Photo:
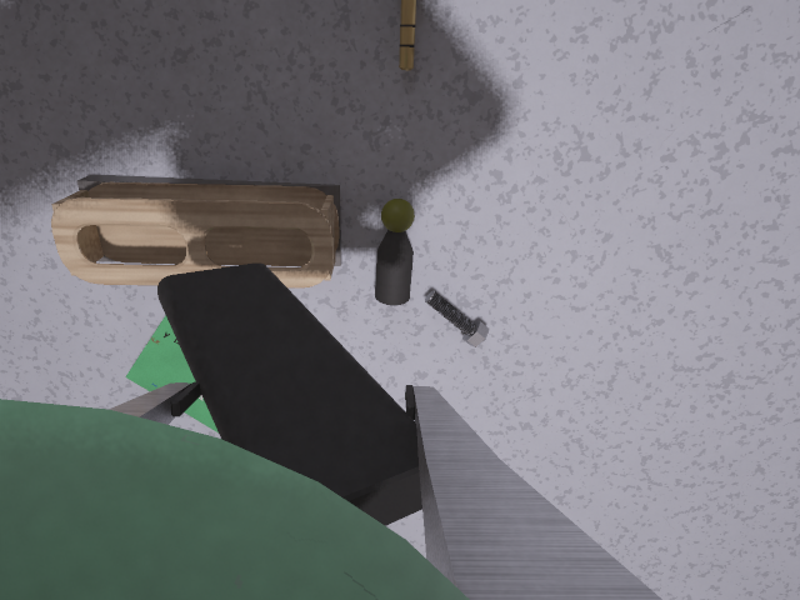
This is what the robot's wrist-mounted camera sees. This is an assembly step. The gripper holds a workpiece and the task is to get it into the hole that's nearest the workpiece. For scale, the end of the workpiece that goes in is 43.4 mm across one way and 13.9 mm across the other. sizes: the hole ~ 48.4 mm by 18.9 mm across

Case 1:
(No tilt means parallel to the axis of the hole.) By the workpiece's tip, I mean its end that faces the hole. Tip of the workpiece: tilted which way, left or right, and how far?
31° to the left

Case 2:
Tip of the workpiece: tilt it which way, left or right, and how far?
31° to the right

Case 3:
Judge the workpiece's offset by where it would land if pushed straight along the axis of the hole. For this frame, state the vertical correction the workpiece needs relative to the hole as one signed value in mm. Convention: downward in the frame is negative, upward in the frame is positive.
+1.8 mm

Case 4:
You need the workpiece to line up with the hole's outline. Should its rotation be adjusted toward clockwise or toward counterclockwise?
It should be adjusted toward counterclockwise.

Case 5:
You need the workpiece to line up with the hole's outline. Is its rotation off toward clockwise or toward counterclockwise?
It's off toward clockwise.

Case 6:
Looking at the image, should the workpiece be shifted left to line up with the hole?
No

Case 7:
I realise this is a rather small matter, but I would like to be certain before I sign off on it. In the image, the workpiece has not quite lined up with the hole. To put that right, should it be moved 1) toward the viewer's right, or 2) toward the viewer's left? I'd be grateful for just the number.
1

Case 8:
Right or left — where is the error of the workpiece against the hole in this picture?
Left

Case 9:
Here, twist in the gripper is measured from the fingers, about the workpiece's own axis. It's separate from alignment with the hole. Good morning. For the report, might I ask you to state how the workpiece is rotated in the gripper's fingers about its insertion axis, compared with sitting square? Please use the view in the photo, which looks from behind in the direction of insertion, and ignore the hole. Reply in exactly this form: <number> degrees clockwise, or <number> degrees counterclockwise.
3 degrees clockwise
